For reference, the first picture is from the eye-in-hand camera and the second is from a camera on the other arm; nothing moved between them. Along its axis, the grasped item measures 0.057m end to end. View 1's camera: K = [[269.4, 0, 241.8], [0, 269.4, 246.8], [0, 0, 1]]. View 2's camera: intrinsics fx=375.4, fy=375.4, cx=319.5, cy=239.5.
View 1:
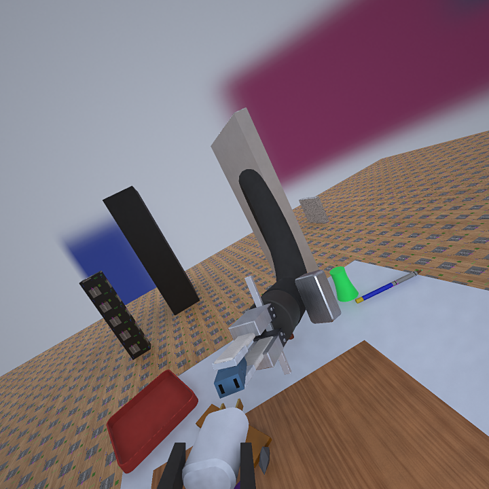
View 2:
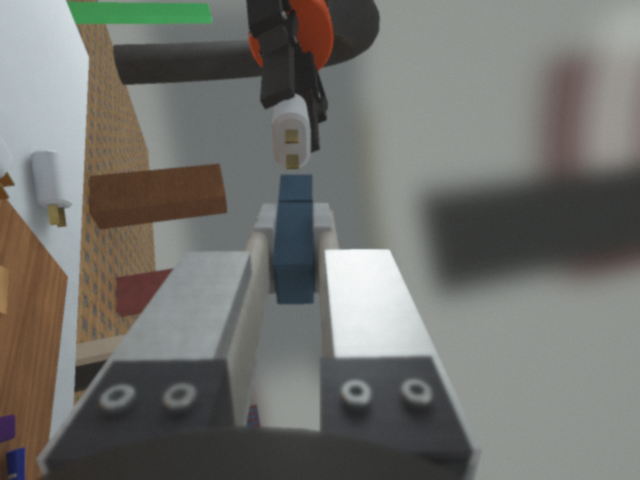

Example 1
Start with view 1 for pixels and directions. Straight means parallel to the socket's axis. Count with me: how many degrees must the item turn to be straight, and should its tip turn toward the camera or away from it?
8 degrees, away from the camera.
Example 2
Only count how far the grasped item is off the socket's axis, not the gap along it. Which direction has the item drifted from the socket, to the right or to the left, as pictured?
It has drifted to the right.
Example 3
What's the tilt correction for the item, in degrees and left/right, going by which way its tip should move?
6° left
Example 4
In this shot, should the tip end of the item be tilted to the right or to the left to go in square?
It should be tilted to the left.
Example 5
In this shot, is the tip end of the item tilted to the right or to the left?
It's tilted to the right.
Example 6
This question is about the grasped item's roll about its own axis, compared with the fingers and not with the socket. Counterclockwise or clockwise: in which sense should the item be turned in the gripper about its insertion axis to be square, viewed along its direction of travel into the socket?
Clockwise
